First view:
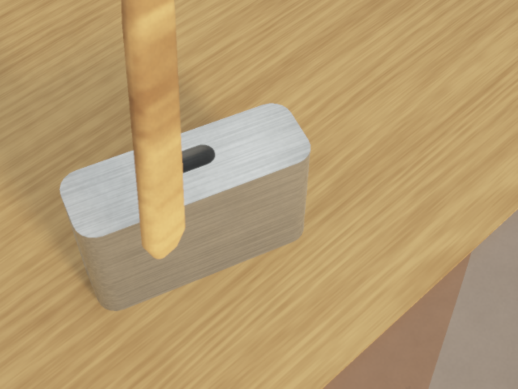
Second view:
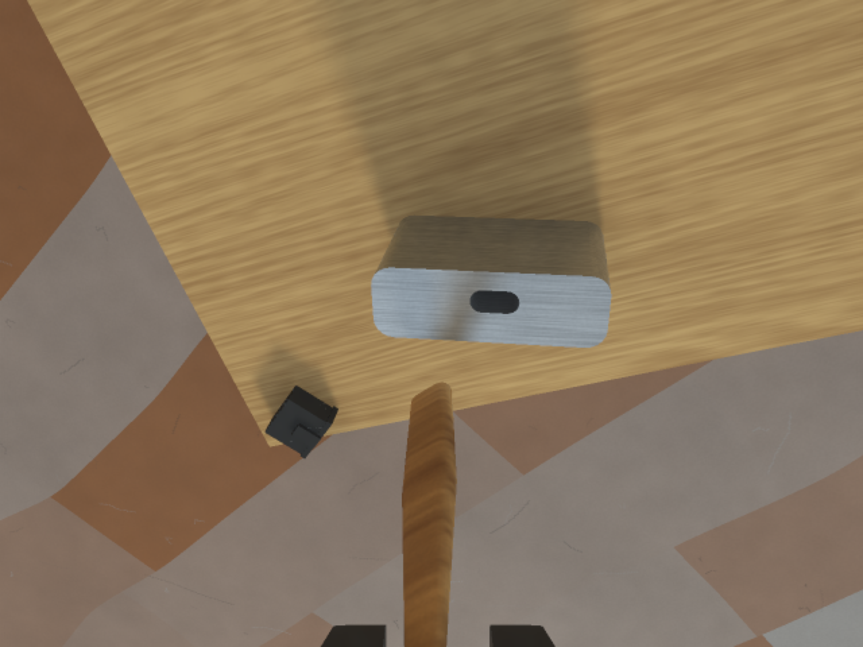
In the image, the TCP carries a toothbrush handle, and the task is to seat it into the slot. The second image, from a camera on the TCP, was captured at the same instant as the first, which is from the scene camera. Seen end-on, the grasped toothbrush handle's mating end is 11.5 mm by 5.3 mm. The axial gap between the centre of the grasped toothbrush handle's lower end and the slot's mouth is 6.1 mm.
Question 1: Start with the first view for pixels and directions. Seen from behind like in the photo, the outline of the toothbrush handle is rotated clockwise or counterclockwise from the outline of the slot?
counterclockwise
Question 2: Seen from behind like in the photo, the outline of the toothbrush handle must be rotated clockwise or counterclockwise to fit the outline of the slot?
clockwise
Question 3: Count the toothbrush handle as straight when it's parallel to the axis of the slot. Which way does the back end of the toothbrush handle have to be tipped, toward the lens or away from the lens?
Toward the lens
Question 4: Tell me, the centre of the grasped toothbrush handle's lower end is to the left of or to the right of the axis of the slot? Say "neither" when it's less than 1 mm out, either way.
Left
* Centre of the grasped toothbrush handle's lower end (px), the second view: (431, 392)
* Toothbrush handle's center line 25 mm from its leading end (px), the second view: (430, 429)
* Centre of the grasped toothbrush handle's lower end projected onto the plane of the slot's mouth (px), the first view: (167, 263)
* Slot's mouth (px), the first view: (190, 159)
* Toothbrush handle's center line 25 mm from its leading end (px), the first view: (158, 154)
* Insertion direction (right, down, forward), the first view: [0.00, 0.57, 0.82]
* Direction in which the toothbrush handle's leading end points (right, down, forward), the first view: [-0.02, 0.79, 0.62]
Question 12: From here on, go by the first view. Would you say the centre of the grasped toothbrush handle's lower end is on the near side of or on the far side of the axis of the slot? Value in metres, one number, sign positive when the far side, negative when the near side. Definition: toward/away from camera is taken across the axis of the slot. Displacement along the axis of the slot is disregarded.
-0.028
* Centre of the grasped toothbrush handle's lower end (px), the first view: (164, 249)
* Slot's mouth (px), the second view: (494, 302)
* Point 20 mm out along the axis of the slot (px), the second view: (488, 342)
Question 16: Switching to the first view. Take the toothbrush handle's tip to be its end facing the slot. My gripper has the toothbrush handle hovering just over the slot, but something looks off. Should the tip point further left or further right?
Further right.
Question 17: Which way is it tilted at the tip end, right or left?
left
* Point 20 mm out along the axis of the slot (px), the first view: (184, 104)
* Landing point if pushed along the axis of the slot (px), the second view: (434, 379)
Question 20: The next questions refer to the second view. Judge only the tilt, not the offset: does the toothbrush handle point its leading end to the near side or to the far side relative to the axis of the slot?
Far side
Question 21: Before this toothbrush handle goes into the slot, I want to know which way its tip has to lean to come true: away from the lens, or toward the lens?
Toward the lens
